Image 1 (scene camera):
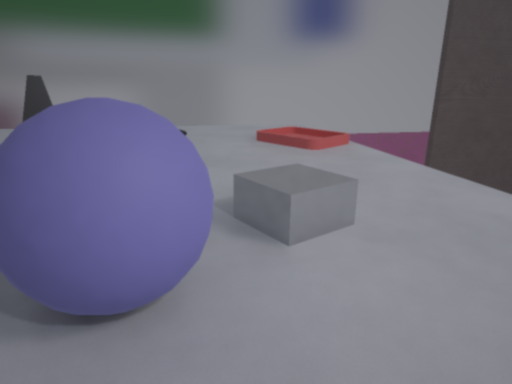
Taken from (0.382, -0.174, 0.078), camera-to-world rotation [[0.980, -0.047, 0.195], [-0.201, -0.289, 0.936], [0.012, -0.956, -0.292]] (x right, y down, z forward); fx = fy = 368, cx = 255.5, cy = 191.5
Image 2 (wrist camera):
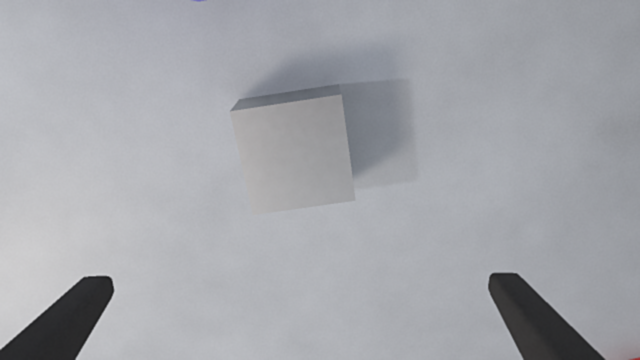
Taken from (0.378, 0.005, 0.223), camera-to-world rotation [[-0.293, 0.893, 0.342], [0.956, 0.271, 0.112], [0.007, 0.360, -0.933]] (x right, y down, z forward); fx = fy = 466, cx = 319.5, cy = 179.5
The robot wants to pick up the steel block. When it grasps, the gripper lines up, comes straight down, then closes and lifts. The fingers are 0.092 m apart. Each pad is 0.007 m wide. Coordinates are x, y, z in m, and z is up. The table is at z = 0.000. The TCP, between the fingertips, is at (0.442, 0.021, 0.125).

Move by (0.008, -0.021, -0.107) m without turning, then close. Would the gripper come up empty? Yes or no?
No
